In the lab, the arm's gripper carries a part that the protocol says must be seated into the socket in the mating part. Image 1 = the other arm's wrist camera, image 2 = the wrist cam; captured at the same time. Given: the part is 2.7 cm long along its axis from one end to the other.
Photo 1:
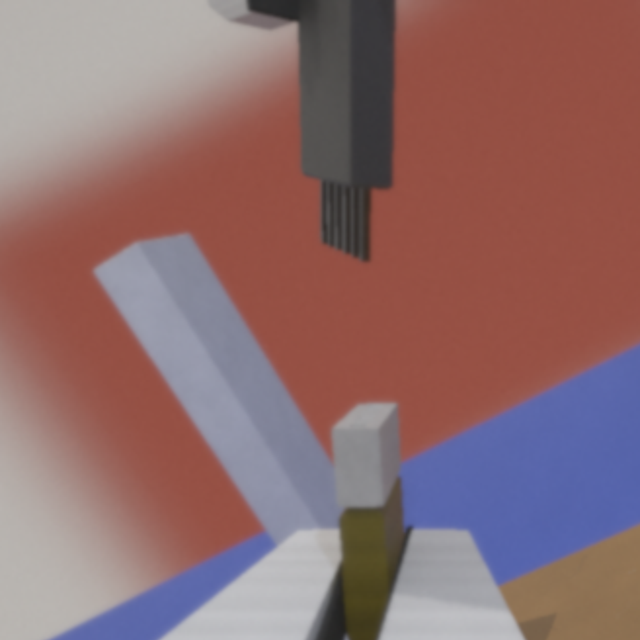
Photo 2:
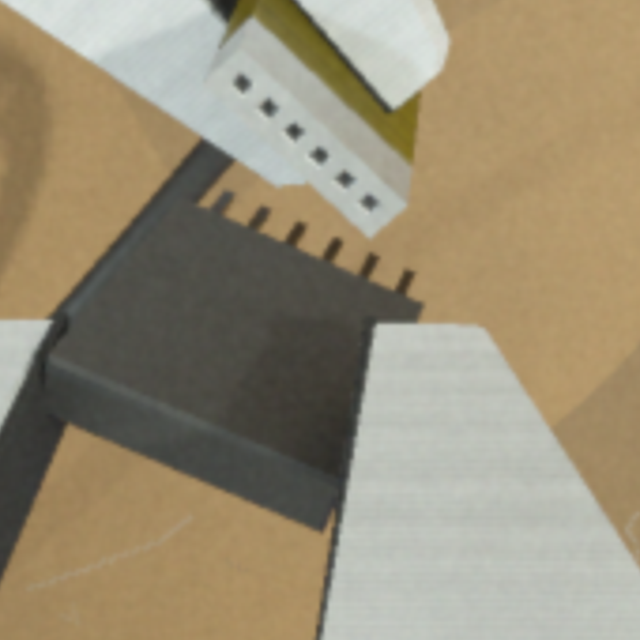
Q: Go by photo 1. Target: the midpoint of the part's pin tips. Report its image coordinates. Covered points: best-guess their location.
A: (344, 252)
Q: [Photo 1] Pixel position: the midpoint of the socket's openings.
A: (367, 414)
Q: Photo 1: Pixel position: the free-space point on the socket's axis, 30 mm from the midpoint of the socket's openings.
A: (344, 54)
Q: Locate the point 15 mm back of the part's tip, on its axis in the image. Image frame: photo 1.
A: (343, 63)
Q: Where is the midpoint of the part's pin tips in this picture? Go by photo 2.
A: (319, 235)
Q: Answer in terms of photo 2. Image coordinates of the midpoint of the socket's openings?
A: (306, 145)
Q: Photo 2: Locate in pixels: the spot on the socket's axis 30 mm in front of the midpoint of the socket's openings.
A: (252, 347)
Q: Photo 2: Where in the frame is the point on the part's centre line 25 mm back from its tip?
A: (200, 424)
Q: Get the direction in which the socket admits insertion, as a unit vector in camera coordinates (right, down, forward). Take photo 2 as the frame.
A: [0.00, -0.48, 0.88]
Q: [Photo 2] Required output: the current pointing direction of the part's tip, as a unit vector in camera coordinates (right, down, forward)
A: [0.15, -0.44, 0.88]
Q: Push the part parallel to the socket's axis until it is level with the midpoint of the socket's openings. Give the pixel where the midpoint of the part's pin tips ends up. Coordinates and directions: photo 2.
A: (338, 149)
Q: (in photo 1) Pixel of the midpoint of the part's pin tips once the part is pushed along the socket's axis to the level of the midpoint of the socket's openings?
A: (355, 412)
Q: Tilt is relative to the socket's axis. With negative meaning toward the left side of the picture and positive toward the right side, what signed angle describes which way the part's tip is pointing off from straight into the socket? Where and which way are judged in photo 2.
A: +9°
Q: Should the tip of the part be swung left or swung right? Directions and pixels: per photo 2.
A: It should be swung left.
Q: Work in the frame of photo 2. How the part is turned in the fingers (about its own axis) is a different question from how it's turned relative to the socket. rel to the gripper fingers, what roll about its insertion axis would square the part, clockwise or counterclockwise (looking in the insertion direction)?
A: counterclockwise
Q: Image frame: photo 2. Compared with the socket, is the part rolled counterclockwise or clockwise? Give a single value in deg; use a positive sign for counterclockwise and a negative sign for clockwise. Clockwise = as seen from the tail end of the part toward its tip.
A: +25
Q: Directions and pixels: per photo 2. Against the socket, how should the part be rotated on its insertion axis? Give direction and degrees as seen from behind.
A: Clockwise 25°
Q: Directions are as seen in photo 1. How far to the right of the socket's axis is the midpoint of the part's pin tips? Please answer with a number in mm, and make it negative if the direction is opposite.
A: -1.2
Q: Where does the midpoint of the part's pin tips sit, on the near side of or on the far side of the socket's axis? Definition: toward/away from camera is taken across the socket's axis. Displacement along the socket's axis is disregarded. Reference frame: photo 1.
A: far side
